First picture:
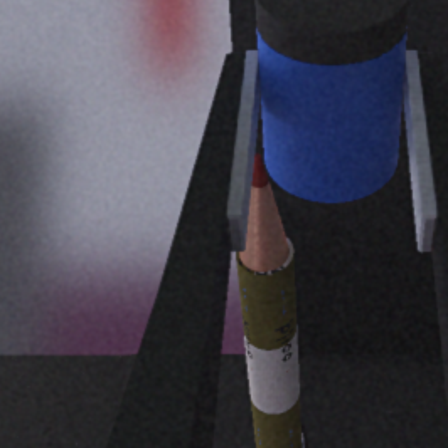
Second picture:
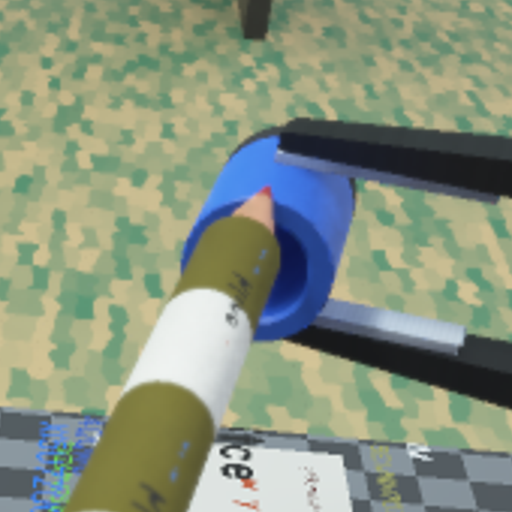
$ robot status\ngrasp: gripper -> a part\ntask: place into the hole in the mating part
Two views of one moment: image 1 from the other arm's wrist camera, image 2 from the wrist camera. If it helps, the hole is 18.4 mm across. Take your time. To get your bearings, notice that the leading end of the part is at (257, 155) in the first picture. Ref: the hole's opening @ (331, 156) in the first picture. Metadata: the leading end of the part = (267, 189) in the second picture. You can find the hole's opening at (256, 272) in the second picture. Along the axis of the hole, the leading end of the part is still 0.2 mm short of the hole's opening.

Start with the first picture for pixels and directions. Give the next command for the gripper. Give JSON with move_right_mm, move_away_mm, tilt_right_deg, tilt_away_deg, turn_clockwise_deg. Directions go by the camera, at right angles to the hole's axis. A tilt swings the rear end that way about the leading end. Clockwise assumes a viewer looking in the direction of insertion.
{"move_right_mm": 15.4, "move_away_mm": -1.1, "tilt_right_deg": 0, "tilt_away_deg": 0, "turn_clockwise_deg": 0}
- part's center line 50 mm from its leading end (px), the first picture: (268, 305)
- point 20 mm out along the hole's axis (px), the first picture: (330, 221)
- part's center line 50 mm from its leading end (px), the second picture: (215, 307)
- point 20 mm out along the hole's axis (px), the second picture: (237, 317)
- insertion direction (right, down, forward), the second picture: [0.25, -0.56, 0.79]
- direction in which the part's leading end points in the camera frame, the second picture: [0.26, -0.57, 0.78]
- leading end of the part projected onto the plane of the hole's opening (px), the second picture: (267, 189)
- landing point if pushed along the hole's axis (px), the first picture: (257, 155)
